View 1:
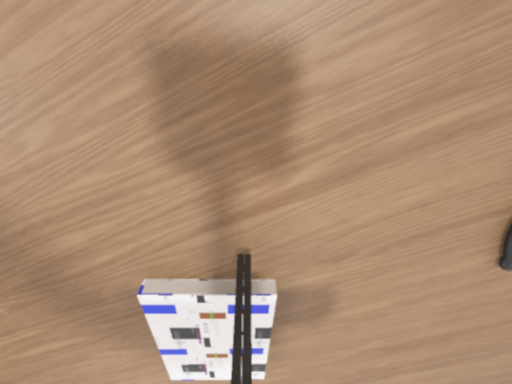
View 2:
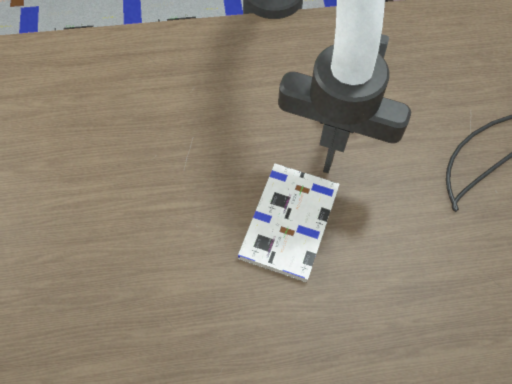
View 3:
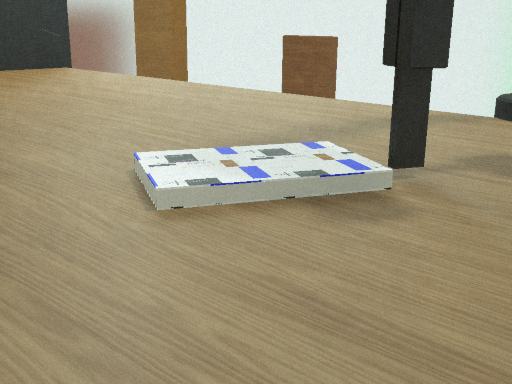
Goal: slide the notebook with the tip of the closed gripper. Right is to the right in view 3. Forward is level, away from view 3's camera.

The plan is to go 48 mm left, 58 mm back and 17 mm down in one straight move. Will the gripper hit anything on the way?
Yes.
